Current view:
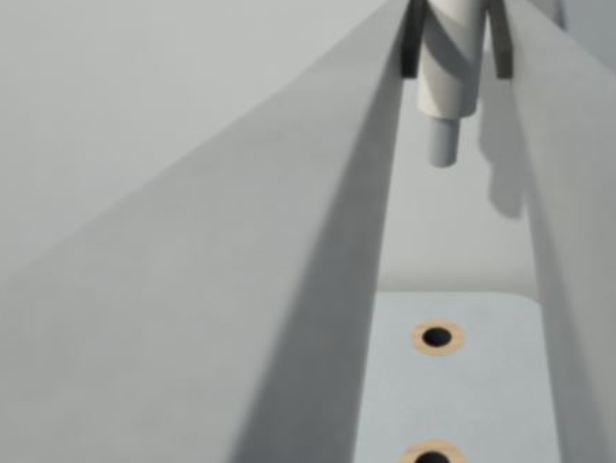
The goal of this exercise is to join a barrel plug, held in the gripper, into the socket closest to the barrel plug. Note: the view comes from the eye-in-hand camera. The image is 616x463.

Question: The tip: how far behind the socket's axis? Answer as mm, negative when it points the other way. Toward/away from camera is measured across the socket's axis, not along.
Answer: 0.0
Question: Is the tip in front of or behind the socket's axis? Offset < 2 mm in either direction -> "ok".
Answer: ok
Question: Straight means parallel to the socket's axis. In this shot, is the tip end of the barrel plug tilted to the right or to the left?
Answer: It's tilted to the left.
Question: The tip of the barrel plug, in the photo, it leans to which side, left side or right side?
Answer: left
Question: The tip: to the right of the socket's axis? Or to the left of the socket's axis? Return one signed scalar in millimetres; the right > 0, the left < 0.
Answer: 1.0
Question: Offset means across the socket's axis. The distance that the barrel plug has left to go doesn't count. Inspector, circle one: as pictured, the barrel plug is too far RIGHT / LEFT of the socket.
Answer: Right
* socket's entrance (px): (437, 337)
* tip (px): (441, 163)
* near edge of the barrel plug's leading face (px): (441, 168)
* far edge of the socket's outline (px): (436, 327)
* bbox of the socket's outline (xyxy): [422, 327, 451, 347]
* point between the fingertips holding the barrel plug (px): (457, 1)
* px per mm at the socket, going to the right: 5.2
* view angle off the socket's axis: 51°
